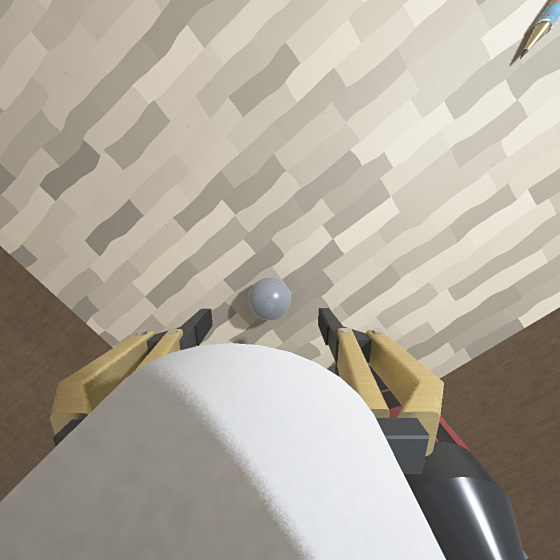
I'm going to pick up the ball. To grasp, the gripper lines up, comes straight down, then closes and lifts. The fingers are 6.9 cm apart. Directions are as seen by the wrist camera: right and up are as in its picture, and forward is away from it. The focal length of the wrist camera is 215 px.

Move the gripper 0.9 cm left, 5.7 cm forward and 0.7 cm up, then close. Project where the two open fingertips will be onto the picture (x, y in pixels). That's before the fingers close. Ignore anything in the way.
(222, 298) and (297, 298)

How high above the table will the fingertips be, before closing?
2.1 cm

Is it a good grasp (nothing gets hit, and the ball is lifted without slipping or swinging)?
Yes.

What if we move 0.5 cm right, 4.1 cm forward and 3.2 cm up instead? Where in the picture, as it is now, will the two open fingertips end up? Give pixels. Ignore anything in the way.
(234, 270) and (316, 269)

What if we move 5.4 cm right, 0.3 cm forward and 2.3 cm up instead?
(294, 282) and (398, 281)

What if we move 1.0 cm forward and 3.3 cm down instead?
(216, 361) and (315, 360)

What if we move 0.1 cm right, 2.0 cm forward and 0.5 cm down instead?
(221, 319) and (314, 318)

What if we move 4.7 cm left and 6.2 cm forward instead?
(183, 305) and (256, 305)

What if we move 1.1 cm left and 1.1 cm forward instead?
(200, 314) and (299, 314)

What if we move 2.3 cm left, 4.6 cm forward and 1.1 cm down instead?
(202, 320) and (282, 320)
